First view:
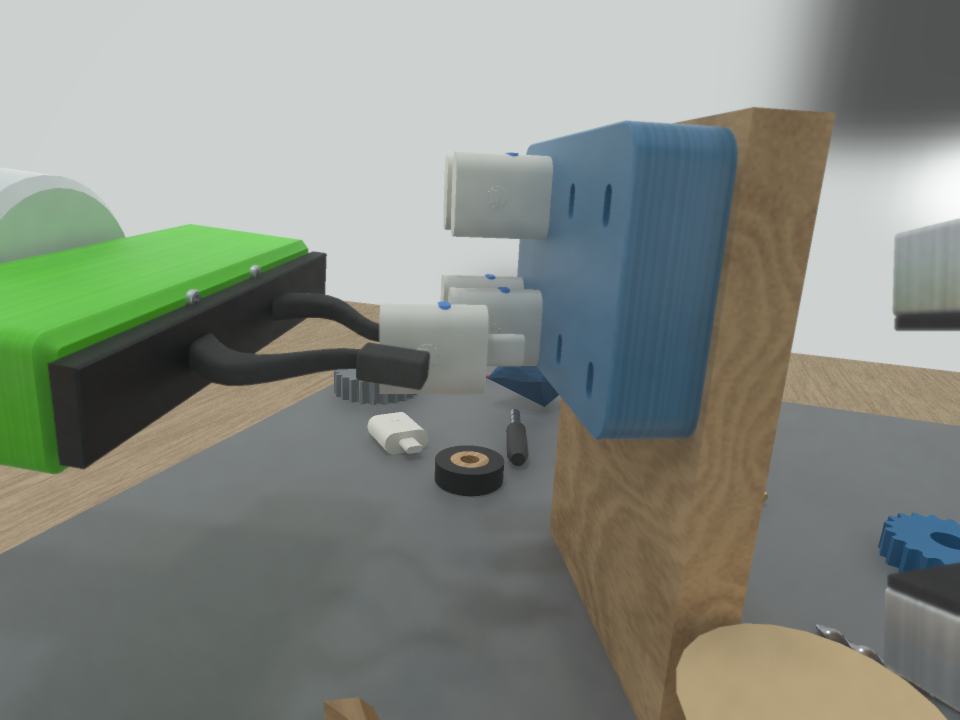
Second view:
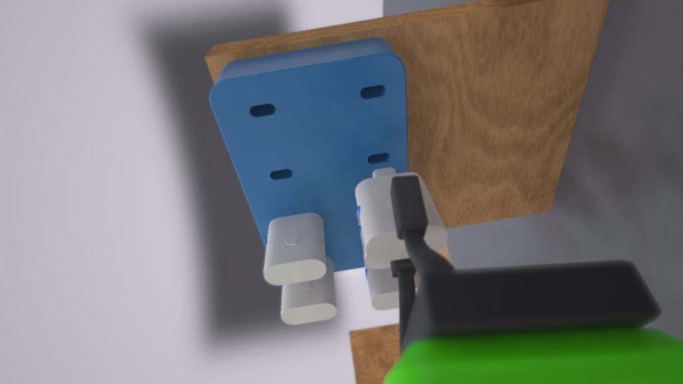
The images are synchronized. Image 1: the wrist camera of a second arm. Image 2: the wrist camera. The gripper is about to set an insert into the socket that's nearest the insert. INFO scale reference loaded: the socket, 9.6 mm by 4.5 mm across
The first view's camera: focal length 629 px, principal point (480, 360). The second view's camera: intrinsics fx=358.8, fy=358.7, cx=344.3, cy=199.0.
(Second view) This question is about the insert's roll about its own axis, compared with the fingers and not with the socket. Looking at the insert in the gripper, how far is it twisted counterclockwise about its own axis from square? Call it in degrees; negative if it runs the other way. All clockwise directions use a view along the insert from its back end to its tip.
+4
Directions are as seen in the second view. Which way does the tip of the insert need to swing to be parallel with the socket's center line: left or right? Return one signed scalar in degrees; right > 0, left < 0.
0
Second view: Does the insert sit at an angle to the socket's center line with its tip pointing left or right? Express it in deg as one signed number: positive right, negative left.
0
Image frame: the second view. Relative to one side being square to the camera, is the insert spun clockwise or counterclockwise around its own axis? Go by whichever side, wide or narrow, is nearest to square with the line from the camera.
clockwise
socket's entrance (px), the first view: (559, 350)
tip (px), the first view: (522, 350)
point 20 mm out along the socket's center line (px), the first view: (489, 349)
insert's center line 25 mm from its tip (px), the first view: (434, 349)
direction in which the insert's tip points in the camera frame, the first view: [0.99, 0.01, 0.14]
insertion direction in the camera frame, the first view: [0.99, 0.01, 0.15]
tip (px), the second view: (383, 172)
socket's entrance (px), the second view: (379, 158)
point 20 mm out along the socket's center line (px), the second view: (388, 186)
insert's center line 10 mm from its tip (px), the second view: (388, 187)
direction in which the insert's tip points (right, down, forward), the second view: [-0.09, -0.61, 0.79]
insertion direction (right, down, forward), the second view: [-0.09, -0.61, 0.79]
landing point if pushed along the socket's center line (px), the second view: (379, 158)
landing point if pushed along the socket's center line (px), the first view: (558, 350)
